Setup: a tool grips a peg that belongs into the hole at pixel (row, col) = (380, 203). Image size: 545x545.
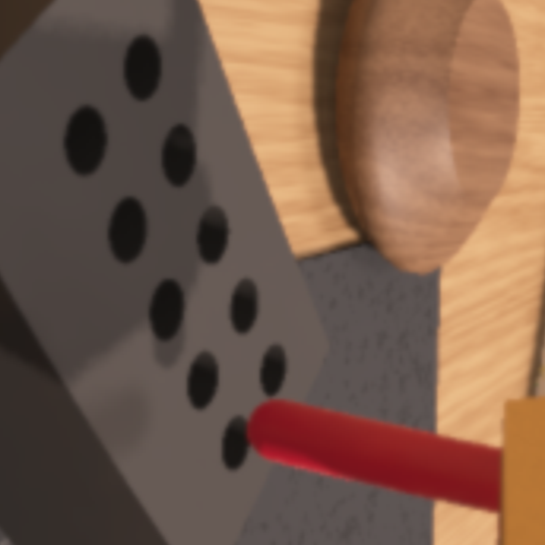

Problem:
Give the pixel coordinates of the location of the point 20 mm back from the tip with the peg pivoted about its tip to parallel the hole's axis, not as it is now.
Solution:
[430, 451]

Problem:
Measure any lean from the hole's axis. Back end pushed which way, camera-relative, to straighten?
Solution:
Toward the camera.

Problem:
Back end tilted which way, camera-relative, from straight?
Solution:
Away from the camera.

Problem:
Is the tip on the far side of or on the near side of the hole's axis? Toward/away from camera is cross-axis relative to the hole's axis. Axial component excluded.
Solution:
Near side

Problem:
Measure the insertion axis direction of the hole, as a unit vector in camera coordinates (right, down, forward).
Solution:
[-0.95, -0.04, 0.32]

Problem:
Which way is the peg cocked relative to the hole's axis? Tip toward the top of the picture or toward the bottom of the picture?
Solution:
Up

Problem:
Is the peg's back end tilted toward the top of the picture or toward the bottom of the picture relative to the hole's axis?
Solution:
Down

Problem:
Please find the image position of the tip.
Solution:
[251, 423]

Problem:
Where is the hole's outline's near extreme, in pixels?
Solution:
[187, 377]

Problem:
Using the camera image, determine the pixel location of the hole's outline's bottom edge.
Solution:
[198, 410]

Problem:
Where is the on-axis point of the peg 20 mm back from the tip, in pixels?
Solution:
[431, 466]

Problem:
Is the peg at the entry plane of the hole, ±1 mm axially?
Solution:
No

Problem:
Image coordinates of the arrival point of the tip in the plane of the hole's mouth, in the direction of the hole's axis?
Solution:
[168, 408]
